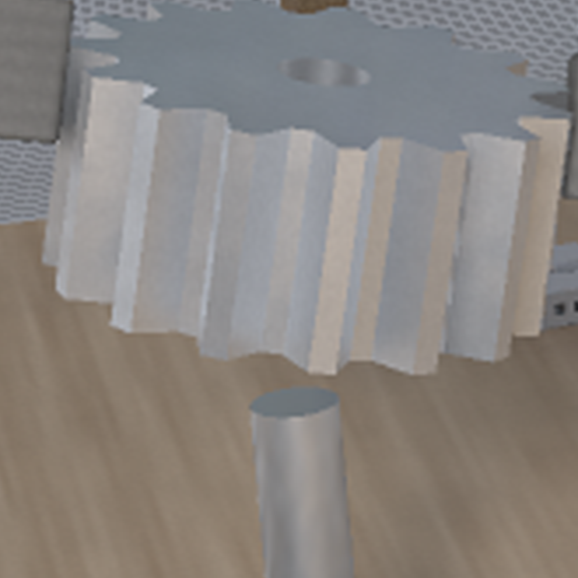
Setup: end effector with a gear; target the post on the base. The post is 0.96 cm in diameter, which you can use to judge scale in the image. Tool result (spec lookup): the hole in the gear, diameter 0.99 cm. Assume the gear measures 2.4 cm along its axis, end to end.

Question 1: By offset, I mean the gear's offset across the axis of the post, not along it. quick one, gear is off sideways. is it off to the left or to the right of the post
to the right
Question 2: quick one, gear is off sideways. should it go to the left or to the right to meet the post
to the left
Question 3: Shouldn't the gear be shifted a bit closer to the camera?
No
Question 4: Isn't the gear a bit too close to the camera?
Yes
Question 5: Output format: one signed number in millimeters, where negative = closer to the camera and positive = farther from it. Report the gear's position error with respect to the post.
-5
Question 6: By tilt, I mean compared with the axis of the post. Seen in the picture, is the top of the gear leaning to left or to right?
right
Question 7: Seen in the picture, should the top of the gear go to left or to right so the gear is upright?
left
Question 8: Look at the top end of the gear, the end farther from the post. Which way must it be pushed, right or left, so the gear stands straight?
Left
